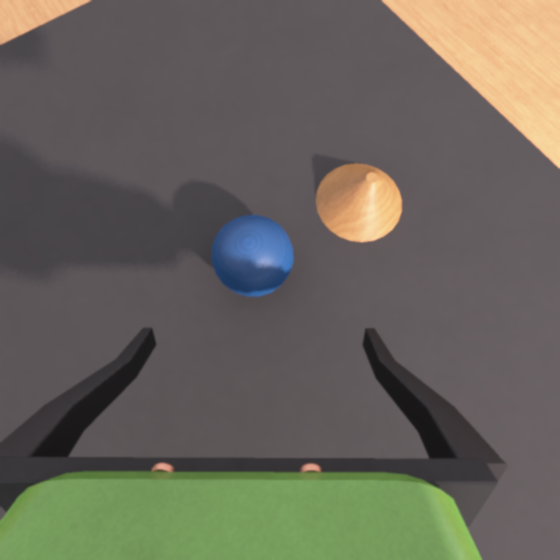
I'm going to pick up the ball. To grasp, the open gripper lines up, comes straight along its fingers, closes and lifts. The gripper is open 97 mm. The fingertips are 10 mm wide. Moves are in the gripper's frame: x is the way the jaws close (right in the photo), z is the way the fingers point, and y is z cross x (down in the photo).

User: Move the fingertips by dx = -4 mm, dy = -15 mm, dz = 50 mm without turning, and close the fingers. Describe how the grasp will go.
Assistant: It's held firmly, and lifts cleanly.

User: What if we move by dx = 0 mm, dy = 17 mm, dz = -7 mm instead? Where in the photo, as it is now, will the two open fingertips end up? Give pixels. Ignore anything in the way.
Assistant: (156, 375) and (362, 376)

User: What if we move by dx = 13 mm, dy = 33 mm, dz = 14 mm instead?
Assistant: (200, 366) and (372, 367)
